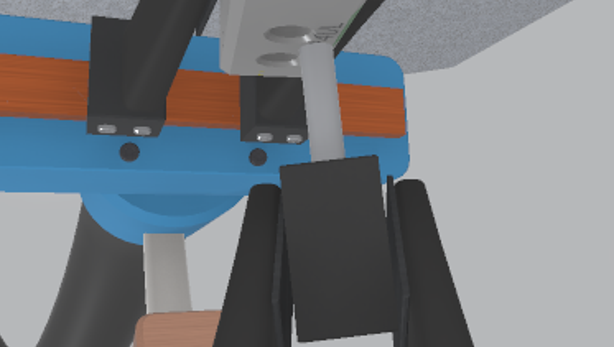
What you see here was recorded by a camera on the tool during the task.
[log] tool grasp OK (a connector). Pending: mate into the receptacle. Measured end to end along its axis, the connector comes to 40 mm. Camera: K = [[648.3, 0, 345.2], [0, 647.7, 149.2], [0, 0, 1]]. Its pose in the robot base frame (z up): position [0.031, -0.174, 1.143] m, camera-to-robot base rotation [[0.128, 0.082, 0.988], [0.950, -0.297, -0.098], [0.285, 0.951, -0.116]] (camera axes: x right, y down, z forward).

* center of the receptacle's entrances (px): [284, 48]
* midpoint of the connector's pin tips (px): [316, 58]
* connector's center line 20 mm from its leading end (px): [331, 188]
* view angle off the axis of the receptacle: 71 deg
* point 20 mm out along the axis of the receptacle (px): [286, 178]
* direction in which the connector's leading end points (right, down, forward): [-0.12, -0.99, 0.11]
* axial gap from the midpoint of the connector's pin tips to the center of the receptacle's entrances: 1.7 mm
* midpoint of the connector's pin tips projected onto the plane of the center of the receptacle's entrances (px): [316, 47]
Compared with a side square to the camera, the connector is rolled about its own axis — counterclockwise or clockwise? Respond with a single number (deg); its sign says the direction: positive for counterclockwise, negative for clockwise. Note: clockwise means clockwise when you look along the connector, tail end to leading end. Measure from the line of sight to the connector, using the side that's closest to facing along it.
0
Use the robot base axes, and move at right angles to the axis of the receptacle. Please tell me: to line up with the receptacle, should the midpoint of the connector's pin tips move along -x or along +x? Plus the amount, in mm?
0.7 mm -x
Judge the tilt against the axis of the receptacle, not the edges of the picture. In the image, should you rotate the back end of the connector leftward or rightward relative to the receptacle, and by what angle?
Leftward, 5°
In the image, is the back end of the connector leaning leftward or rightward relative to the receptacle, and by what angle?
Rightward, 5°
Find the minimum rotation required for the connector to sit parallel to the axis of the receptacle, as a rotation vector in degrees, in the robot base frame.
[4, -4, -1]
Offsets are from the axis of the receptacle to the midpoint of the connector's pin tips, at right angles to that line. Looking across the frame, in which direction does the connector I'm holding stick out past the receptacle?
To the right.
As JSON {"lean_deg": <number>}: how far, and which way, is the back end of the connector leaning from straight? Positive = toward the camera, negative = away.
{"lean_deg": -3}
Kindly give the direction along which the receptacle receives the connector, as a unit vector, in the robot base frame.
[0.08, 0.25, -0.97]
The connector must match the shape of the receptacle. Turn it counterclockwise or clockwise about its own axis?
clockwise
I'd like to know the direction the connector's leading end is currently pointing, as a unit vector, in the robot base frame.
[0.01, 0.17, -0.99]
